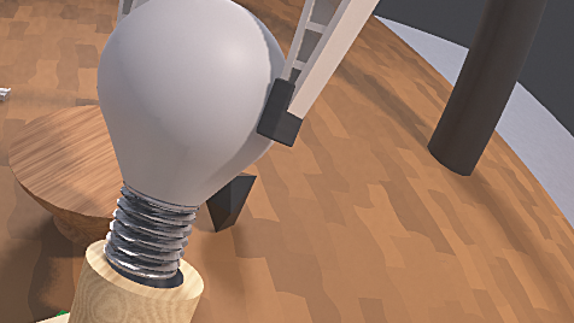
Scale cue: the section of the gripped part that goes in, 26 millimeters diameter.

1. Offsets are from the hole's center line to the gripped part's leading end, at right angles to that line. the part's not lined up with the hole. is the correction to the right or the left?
to the right

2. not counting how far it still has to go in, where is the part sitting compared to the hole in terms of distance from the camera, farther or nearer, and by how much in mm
farther, 2.0 mm
